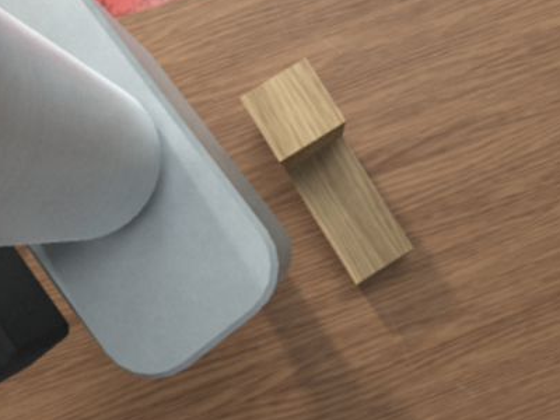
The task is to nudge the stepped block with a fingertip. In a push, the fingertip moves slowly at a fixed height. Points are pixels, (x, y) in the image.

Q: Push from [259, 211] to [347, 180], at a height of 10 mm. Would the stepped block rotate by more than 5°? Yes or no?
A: Yes
